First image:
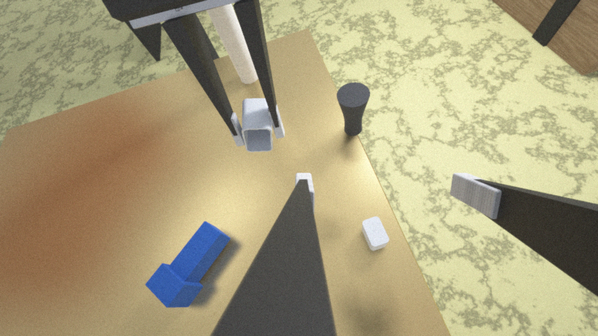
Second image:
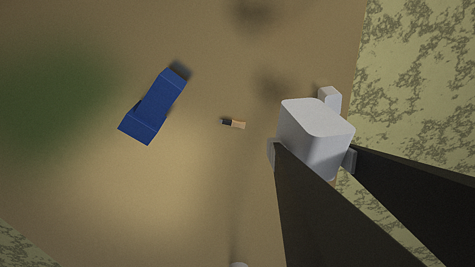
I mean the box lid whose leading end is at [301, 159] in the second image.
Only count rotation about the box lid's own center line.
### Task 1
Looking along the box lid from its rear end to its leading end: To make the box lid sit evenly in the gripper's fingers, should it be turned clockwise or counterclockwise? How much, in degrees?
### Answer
clockwise, 13.5°
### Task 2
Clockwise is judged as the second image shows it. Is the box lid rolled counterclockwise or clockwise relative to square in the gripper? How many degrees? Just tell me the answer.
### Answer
counterclockwise, 13.5°
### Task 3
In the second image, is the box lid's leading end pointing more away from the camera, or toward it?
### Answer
away
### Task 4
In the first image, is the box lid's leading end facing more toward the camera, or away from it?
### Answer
toward
